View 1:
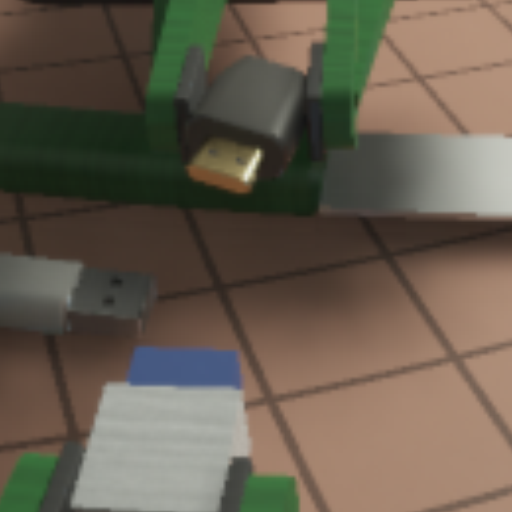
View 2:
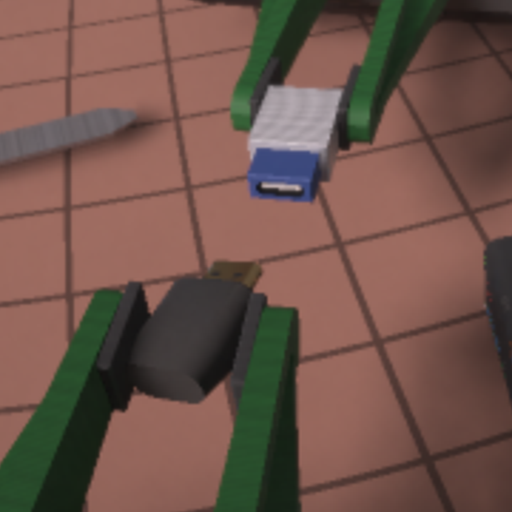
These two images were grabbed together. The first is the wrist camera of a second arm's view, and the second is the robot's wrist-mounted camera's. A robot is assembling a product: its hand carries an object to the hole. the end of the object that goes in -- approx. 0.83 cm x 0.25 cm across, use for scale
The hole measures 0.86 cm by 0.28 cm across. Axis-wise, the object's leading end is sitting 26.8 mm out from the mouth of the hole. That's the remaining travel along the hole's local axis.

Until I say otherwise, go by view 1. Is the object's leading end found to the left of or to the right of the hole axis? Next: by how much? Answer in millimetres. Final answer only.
Left, 1.9 mm

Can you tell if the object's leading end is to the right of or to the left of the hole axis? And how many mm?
Left, 1.9 mm

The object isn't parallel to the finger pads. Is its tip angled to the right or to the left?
Left

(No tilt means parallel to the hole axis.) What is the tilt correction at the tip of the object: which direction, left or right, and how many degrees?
Right, 9°

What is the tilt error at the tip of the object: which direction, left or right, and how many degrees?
Left, 9°

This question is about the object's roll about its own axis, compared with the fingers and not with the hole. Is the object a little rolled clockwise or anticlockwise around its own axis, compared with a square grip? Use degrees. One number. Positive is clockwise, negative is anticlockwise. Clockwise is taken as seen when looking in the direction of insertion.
-13

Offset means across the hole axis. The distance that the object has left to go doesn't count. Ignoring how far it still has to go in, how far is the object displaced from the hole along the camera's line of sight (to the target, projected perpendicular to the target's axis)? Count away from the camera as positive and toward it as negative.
-6.7 mm

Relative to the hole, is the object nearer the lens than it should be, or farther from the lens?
Nearer

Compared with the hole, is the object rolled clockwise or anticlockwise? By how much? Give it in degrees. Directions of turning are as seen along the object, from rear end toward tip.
Anticlockwise, 13°

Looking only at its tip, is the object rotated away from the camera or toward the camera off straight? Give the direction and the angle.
Away from the camera, 4°
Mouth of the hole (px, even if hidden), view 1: (190, 364)
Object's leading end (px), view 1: (217, 179)
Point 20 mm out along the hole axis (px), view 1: (214, 257)
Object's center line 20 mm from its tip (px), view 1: (263, 97)
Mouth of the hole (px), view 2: (280, 189)
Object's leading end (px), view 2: (238, 266)
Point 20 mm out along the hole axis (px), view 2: (254, 269)
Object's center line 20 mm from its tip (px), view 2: (178, 360)
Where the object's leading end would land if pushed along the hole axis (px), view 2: (275, 158)
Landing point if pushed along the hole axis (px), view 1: (183, 316)

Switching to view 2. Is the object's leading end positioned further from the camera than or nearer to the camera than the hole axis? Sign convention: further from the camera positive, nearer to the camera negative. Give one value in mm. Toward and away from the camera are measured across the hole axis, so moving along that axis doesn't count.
-6.5

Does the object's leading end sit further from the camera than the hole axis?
No
